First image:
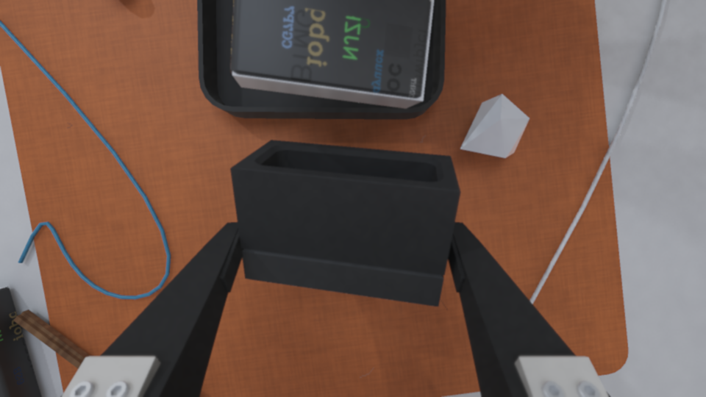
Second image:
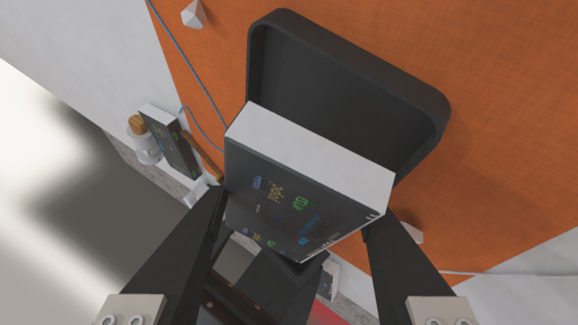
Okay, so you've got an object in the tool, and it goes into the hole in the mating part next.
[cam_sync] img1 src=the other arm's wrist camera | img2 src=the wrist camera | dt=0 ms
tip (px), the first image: x=328, y=93
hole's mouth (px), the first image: x=350, y=160
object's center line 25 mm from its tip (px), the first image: x=334, y=15
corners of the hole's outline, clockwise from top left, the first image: x=255, y=162, x=279, y=144, x=435, y=159, x=439, y=180
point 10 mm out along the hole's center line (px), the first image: x=351, y=134
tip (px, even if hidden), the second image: x=268, y=232
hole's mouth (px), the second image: x=280, y=236
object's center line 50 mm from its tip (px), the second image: x=279, y=211
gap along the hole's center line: 0.024 m
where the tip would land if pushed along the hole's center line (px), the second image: x=271, y=231
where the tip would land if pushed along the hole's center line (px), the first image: x=328, y=161
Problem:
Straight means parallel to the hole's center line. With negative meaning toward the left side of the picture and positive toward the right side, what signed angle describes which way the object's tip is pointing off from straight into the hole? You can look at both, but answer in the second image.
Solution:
-14°
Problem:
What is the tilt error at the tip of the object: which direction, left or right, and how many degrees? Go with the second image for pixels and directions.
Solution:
Left, 14°
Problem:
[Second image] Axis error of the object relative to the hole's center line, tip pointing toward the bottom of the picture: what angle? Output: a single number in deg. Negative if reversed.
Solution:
+15
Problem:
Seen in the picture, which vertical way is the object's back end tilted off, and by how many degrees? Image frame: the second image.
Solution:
Up, 15°
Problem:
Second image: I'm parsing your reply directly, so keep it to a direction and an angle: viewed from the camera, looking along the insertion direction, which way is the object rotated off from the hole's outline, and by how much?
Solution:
counterclockwise 19°
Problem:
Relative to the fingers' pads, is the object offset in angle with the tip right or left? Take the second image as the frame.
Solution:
left
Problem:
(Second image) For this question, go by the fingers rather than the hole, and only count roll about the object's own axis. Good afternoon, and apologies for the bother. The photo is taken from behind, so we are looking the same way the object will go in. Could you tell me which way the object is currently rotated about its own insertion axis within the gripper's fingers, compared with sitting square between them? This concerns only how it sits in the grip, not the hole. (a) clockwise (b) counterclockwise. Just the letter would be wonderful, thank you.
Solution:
a
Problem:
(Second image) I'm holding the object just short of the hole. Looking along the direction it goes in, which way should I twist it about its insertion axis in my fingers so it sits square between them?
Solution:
Counterclockwise
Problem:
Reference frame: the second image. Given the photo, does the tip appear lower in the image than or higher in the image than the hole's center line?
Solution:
higher
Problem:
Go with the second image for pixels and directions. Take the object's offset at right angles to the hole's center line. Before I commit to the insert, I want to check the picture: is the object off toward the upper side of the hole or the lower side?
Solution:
It's off toward the upper side in the picture.
